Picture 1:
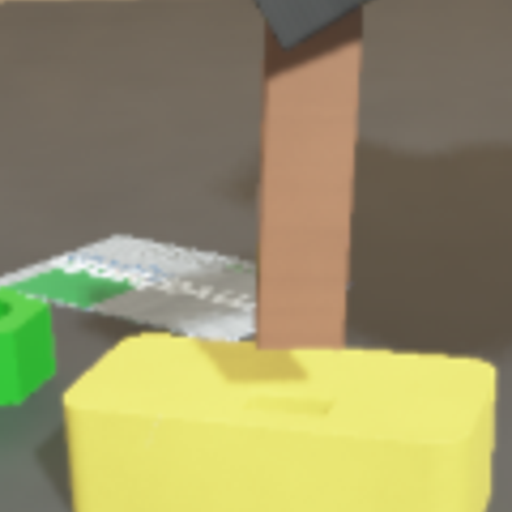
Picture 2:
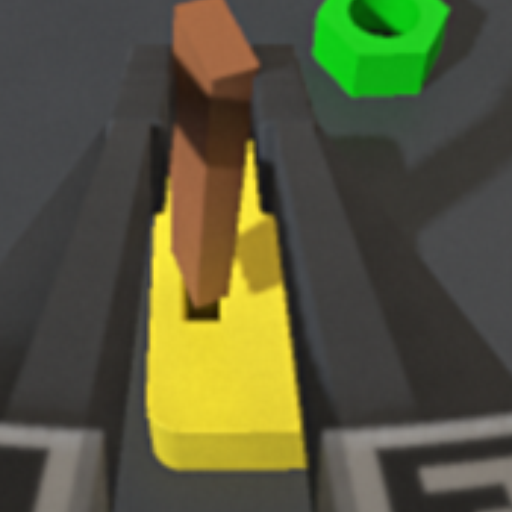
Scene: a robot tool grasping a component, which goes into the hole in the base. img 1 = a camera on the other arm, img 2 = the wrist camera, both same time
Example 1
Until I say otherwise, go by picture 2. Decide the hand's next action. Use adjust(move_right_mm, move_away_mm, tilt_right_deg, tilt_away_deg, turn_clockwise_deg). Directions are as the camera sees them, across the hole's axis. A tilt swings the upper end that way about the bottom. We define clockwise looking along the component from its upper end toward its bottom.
adjust(0.5, 2.1, -2, 3, 21)
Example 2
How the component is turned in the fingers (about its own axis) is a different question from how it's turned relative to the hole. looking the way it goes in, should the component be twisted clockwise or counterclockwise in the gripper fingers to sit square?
clockwise
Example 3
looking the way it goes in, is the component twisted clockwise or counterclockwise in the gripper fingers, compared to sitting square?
counterclockwise
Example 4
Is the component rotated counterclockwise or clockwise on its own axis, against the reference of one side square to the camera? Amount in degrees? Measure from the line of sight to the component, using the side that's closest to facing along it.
24.3° counterclockwise
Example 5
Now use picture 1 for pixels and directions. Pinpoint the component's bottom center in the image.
[297, 343]
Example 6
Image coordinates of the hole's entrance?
[287, 402]
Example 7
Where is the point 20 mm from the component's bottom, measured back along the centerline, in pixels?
[303, 225]
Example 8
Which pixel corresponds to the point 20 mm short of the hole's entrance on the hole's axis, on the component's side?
[285, 290]
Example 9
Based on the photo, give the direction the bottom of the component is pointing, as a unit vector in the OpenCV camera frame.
[-0.01, 0.92, 0.38]
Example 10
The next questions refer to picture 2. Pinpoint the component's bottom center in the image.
[199, 271]
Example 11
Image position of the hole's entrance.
[202, 289]
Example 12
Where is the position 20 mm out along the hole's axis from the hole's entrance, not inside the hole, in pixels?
[201, 238]
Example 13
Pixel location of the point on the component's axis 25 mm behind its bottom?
[203, 206]
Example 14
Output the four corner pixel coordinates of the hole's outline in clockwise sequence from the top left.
[184, 260], [220, 260], [220, 320], [183, 320]
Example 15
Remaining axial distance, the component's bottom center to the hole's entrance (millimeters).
11.1 mm
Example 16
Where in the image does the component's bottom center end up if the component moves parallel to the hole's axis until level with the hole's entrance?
[199, 298]
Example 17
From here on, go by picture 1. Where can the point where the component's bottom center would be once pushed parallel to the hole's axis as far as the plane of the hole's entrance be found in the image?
[298, 404]
